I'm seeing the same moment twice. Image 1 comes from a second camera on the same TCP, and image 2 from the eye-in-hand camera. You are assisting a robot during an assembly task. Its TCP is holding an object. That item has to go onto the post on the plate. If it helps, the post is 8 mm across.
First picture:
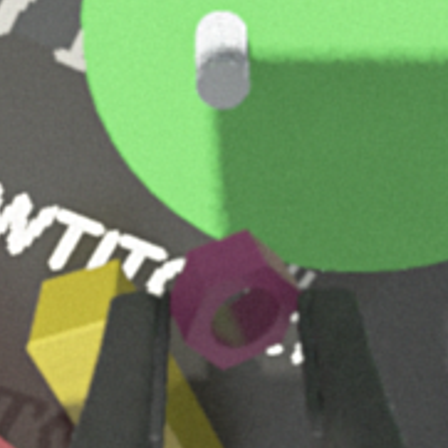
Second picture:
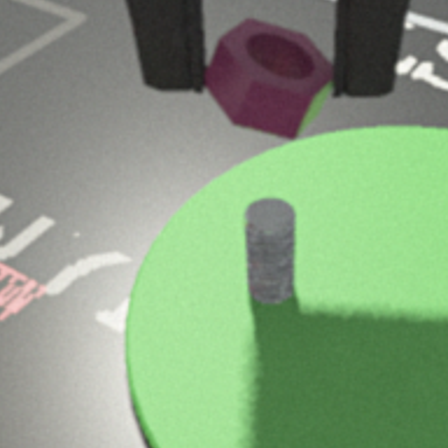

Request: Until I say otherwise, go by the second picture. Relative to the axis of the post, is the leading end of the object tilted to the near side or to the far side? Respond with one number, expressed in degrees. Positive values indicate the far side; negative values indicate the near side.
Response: 1
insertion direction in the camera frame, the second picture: [-0.01, 0.77, 0.64]
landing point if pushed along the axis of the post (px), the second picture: (263, 260)
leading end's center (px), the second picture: (260, 100)
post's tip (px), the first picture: (222, 87)
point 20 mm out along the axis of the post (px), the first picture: (223, 175)
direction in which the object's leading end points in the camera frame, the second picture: [-0.37, 0.71, 0.60]
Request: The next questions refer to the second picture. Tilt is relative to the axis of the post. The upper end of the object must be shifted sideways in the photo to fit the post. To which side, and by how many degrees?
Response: Left, 21°
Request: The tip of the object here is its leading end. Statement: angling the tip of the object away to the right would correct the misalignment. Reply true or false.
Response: true
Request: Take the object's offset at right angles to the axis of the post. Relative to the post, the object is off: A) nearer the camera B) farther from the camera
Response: A
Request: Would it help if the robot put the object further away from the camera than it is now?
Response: Yes
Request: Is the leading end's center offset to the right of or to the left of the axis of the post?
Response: left
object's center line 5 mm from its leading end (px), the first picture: (239, 307)
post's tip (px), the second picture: (269, 213)
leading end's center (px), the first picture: (223, 278)
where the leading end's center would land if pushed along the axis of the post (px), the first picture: (222, 144)
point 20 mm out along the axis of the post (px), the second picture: (268, 101)
